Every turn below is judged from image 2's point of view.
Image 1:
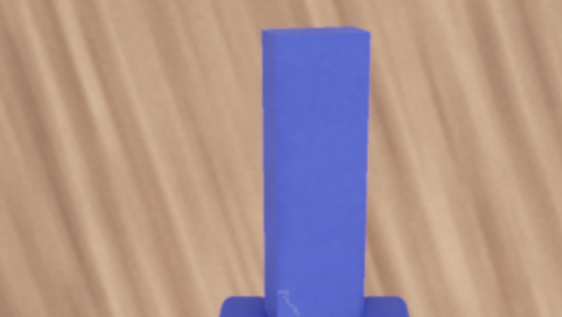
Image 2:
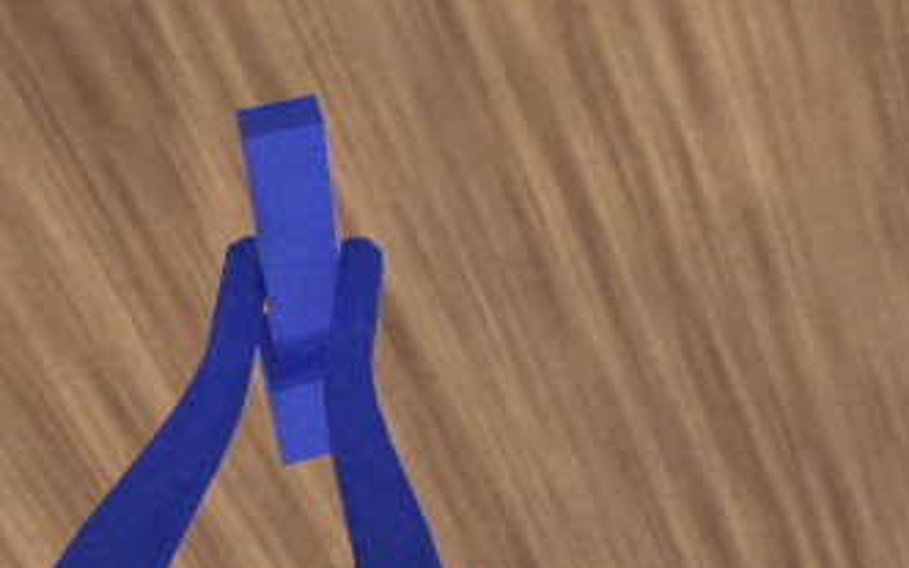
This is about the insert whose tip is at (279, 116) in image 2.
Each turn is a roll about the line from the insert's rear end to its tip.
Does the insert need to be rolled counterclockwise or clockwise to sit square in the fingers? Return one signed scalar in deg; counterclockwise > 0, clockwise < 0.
-19.0
